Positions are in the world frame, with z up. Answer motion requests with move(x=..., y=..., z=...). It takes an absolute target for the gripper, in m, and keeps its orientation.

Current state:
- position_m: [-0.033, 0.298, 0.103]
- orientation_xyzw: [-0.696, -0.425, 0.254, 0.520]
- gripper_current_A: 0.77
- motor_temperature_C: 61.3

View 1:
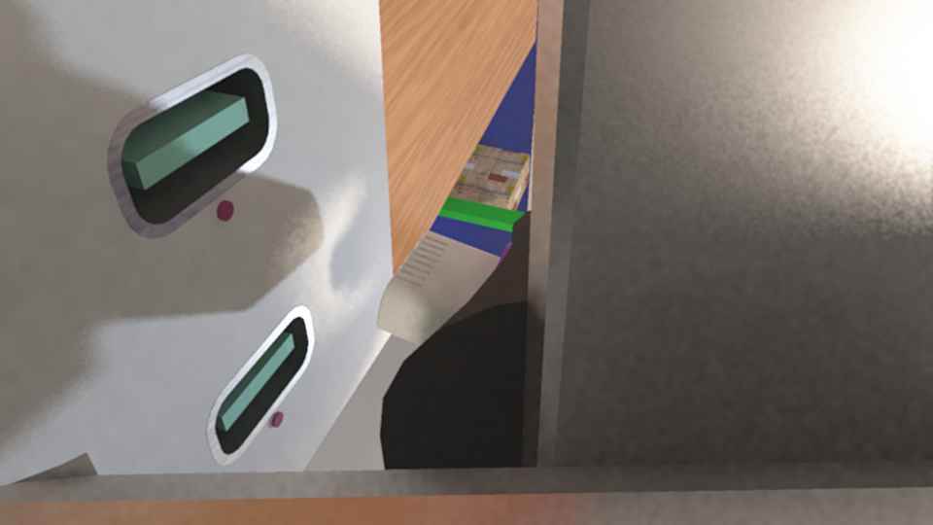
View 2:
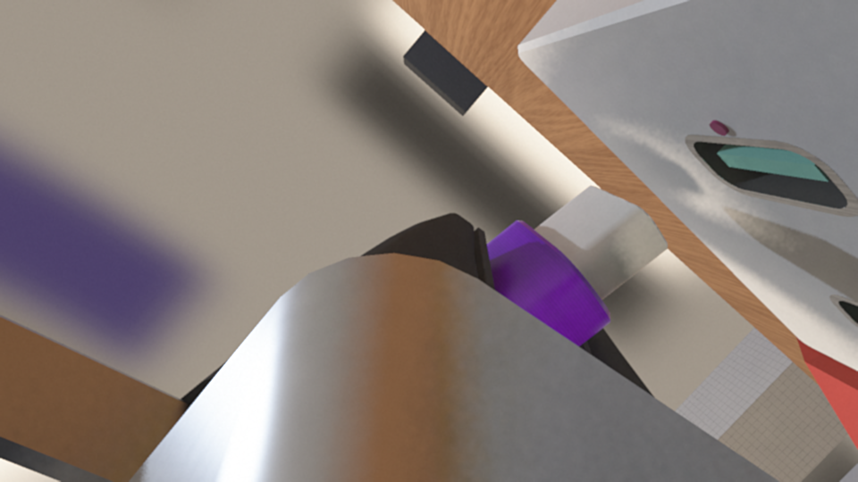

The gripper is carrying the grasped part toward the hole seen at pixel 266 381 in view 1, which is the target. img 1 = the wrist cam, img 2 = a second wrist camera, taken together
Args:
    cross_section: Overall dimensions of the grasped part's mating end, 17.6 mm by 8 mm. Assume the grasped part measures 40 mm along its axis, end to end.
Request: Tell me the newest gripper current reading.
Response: 0.77 A

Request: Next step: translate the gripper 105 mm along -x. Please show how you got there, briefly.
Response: Now at [-0.033, 0.298, 0.103]
Move by [-0.105, 0.000, 0.000]
x: -0.033 - 0.105 = -0.138
y: 0.298 + 0.000 = 0.298
z: 0.103 + 0.000 = 0.103
Final answer: move(x=-0.138, y=0.298, z=0.103)
